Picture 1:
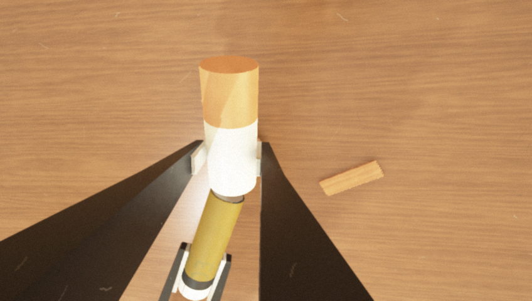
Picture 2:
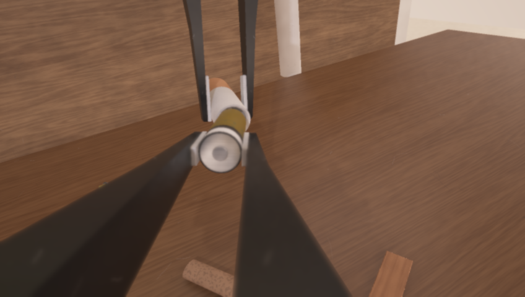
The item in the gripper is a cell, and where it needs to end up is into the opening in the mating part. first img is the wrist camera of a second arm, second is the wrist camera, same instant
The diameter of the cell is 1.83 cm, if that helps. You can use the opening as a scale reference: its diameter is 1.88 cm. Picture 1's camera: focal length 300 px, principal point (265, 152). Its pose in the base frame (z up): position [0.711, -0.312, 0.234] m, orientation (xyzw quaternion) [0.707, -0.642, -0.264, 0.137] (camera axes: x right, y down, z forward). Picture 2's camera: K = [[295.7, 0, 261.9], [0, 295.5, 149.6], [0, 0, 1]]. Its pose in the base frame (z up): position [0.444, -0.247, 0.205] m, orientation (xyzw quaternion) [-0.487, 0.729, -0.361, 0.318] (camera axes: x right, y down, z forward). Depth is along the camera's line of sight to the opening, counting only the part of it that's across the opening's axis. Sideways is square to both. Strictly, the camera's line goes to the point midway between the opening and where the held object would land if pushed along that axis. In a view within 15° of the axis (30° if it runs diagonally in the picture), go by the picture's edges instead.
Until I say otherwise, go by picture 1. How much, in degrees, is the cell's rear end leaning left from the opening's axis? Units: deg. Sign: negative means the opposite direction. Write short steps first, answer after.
Leading end at (227, 192)
50 mm back along its center line: (201, 267)
If it were straight, that would be at (230, 255)
The difference has a component of 29.0 px left
At about 1.74 px/mm, that's 29.0 / 1.74 = 16.7 mm
Its rear end leans asin(16.7 / 50) = 20° that way, so its leading end points right
Answer: 20
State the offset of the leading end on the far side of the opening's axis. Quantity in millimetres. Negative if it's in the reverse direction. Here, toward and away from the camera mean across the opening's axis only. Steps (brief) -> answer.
Picture 1: leading end at (227, 192), opening at (232, 180)
Picture 2: leading end at (231, 123), opening at (233, 121)
Let g be the gap along the axis, d the offset away from picture 1's camera, and s the offset to the right in picture 1
s ≈ -2.8 mm
In picture 1 it looks 6.1 mm out along the axis: 0.78 g - 0.63 d - 0.01 s = 6.1
In picture 2 it looks 0.5 mm out along the axis: 0.47 g + 0.71 d + 0.53 s = 0.5
Solving: g = 6.5 mm, d = -1.5 mm
Answer: -1.5
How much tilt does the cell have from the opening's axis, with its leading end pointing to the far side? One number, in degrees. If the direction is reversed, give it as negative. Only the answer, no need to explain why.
11
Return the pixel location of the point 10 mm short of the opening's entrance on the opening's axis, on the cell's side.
(233, 195)
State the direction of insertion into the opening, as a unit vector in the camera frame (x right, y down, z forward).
[0.04, -0.83, -0.55]
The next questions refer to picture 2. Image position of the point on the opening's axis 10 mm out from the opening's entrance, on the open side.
(237, 127)
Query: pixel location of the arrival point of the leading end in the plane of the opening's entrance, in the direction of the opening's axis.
(229, 119)
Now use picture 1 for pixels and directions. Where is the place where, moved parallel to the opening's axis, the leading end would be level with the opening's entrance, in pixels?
(227, 182)
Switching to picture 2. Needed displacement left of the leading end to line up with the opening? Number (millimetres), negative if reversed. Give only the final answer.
-1.3
